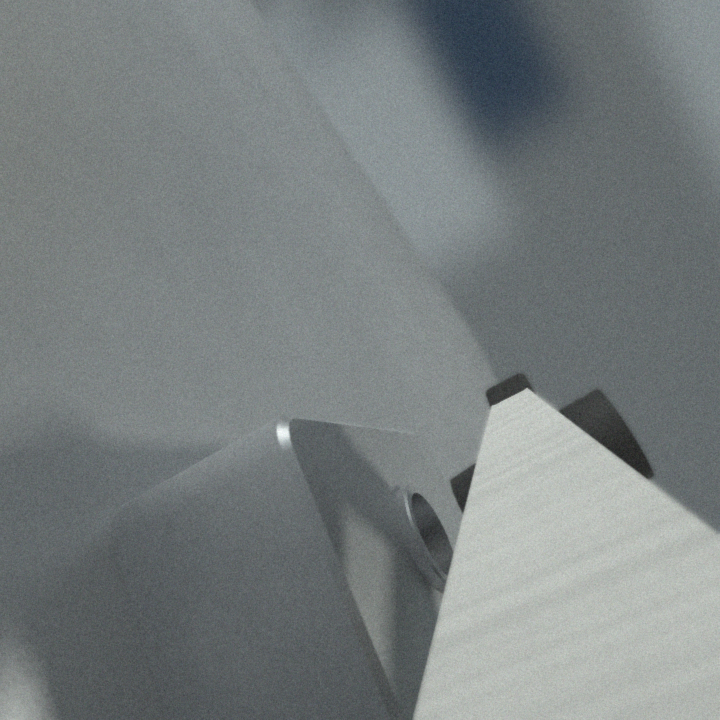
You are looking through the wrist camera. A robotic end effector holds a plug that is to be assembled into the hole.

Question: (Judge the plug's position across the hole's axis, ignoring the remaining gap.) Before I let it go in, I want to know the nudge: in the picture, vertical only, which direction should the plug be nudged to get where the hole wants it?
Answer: Down
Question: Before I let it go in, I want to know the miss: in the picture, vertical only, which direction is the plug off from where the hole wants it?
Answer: Up
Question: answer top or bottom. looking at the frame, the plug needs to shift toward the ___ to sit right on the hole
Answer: bottom
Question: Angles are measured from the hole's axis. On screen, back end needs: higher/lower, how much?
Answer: Lower, 2°
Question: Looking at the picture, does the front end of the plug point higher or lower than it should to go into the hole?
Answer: lower
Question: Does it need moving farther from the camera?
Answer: Yes.
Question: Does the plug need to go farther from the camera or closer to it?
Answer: Farther from the camera, by 2.6 mm.
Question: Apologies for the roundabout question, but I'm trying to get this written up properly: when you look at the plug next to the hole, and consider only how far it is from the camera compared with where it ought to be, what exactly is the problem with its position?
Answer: It's too close to the camera
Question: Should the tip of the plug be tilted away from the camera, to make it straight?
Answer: Yes
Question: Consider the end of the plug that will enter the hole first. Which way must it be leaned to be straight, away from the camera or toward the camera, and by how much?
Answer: Away from the camera, 3°
